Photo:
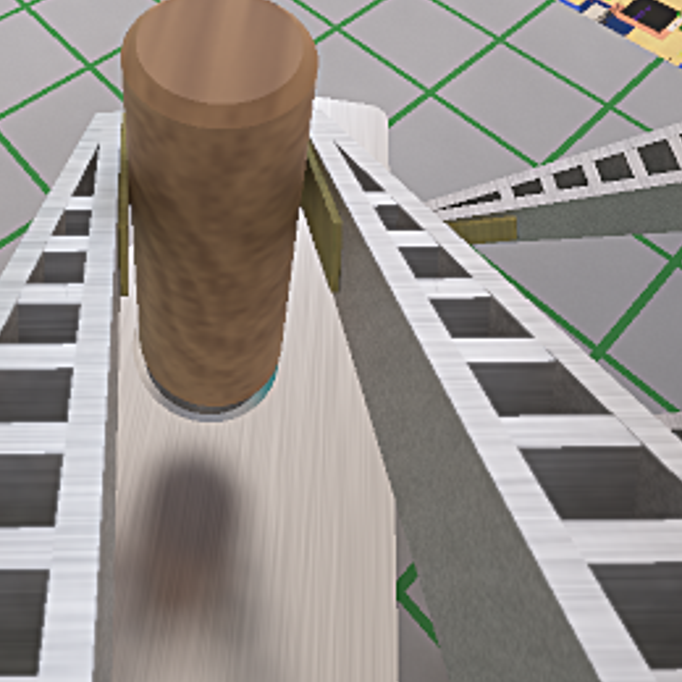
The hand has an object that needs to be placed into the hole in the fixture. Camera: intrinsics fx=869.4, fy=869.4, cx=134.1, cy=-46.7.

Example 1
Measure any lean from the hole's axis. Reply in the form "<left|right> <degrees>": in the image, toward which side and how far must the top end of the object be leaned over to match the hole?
right 2.0
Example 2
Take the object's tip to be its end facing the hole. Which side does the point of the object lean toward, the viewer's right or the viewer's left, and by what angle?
The viewer's right, 2.0°
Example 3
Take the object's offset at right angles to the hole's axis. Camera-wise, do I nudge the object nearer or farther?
farther
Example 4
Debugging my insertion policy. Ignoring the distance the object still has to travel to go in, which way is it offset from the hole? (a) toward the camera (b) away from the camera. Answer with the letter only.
a
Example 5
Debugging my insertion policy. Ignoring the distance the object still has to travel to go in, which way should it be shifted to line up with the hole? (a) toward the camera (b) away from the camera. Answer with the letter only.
b
